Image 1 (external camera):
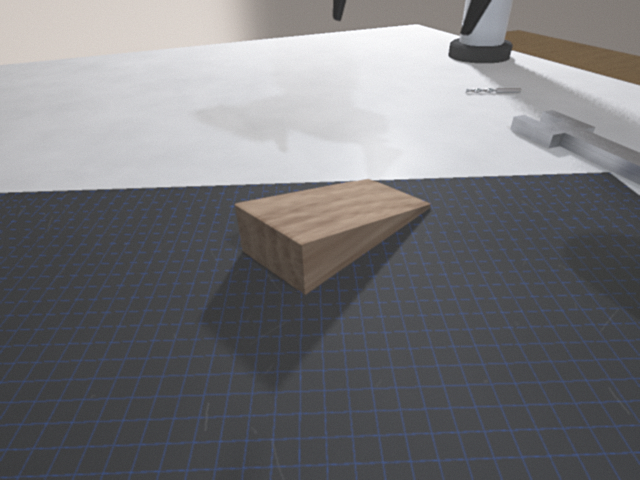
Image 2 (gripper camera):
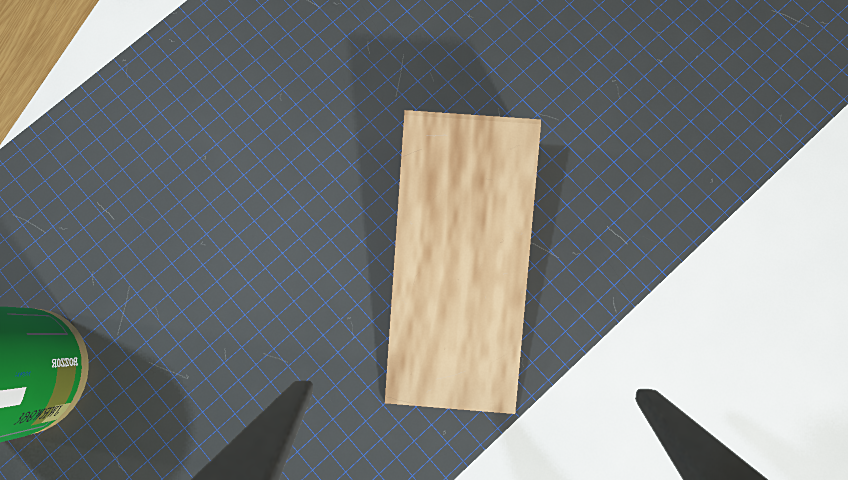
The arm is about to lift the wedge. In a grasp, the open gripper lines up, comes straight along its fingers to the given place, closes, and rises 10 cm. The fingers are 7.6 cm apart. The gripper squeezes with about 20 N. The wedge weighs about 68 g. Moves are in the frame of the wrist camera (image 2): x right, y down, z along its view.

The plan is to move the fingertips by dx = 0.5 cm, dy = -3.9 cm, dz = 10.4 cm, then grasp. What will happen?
It's held firmly, and lifts cleanly.
